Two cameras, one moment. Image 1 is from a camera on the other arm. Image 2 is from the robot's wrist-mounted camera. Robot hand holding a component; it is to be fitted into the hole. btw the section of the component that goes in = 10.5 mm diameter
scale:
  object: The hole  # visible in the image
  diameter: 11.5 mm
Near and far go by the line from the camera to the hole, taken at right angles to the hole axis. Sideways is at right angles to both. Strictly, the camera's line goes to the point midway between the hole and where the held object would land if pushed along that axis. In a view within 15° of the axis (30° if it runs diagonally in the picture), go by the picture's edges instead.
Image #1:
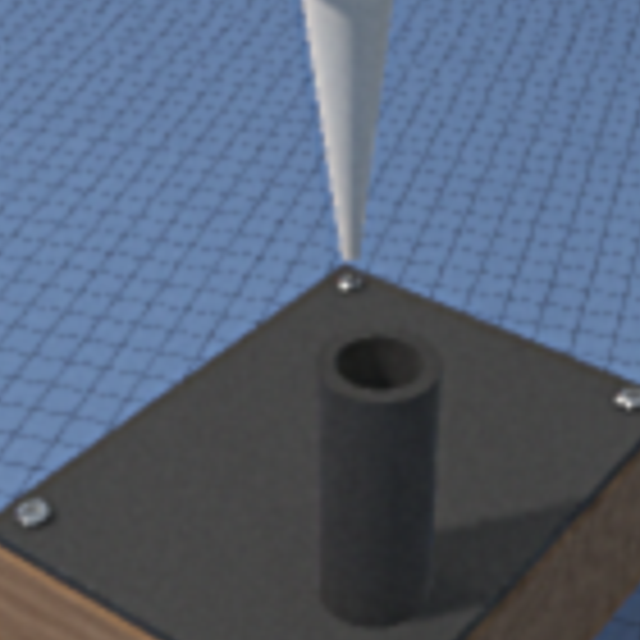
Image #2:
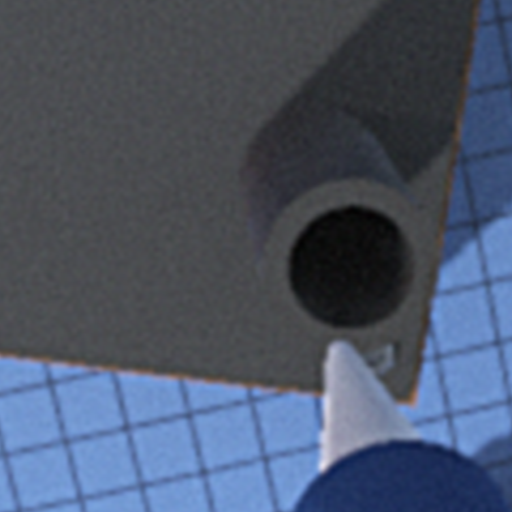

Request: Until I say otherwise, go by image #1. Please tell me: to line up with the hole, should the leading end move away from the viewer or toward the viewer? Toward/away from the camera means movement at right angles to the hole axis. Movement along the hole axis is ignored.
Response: Away
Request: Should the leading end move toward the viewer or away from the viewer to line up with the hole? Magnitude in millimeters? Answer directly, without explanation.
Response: 1.4 mm away
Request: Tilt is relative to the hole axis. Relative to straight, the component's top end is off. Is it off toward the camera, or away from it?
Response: toward
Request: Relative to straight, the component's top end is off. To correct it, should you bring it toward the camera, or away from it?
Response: away
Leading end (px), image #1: (351, 256)
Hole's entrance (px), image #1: (379, 362)
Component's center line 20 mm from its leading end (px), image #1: (349, 109)
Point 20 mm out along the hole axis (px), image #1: (382, 228)
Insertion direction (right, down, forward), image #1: [-0.02, 0.82, 0.57]
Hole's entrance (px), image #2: (351, 267)
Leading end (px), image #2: (340, 353)
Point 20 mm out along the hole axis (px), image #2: (377, 329)
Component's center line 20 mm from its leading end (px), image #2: (368, 443)
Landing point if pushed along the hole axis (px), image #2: (321, 299)
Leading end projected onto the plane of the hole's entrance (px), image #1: (350, 368)
